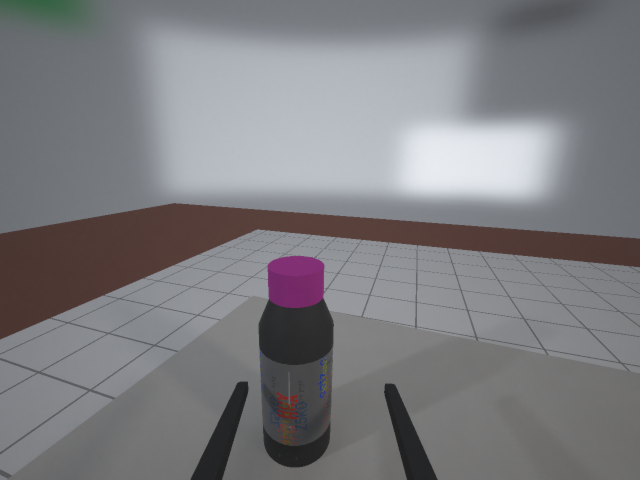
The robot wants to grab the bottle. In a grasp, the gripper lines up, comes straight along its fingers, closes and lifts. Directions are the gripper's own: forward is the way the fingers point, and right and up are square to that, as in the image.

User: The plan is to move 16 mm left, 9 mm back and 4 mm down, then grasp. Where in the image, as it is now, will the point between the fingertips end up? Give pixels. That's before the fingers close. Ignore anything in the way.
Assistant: [282, 407]

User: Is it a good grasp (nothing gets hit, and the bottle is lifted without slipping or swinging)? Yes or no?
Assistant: No
